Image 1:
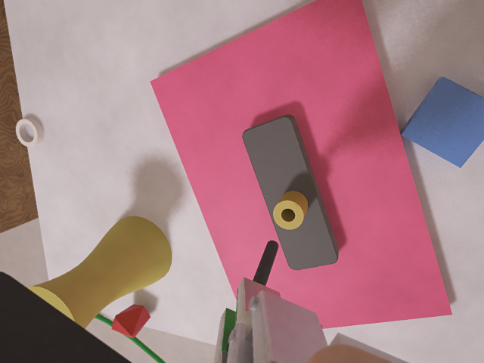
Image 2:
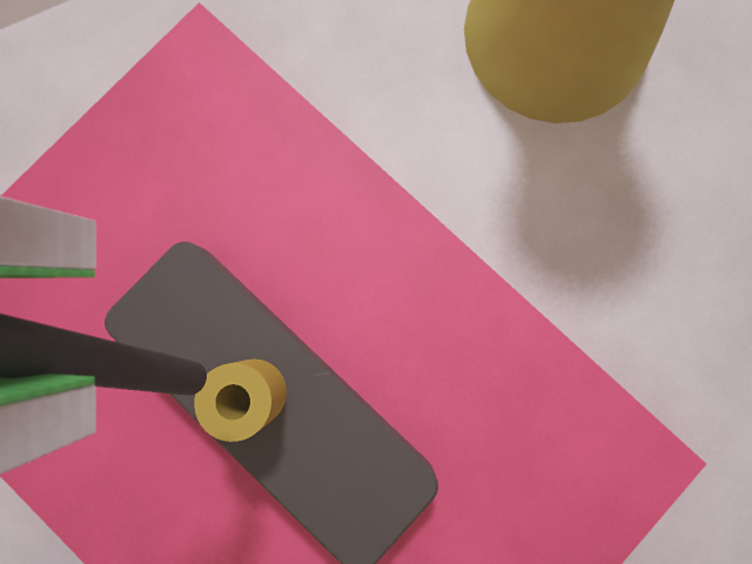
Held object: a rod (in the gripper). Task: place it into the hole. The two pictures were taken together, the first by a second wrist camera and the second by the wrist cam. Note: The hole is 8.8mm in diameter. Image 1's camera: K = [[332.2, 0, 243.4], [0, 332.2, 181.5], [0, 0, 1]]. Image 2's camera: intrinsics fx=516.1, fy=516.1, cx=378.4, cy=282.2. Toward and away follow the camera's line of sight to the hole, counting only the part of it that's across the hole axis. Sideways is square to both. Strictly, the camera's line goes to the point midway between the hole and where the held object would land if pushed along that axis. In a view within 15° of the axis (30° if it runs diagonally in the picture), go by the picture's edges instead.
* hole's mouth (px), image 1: [288, 215]
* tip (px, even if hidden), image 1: [273, 244]
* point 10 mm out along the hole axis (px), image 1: [285, 221]
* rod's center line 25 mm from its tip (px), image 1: [262, 274]
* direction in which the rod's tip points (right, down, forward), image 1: [0.29, -0.43, 0.86]
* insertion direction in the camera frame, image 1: [0.30, -0.26, 0.92]
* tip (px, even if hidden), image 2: [191, 378]
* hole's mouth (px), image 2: [232, 402]
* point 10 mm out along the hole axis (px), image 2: [220, 407]
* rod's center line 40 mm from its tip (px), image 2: [48, 353]
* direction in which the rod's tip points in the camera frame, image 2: [0.09, 0.25, 0.96]
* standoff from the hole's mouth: 27.6 mm
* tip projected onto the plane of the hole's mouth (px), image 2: [231, 368]
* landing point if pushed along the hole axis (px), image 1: [282, 226]
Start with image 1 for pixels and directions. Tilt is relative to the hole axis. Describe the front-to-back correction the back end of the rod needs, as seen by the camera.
Leaning toward the camera
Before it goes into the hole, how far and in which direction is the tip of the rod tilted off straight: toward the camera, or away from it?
9° toward the camera
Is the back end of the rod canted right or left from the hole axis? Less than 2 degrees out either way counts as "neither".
right
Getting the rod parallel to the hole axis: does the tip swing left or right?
right
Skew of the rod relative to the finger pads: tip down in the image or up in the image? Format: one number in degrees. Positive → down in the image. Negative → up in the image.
-14
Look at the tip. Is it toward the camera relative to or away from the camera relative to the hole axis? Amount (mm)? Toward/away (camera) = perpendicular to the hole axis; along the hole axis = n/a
away, 8.3 mm
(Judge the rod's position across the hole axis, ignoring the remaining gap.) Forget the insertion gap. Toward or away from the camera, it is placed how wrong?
Too far away from the camera
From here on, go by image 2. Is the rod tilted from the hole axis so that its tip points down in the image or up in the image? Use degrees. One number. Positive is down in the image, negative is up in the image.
10
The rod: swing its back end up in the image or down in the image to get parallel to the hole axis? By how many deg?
down, 10 degrees
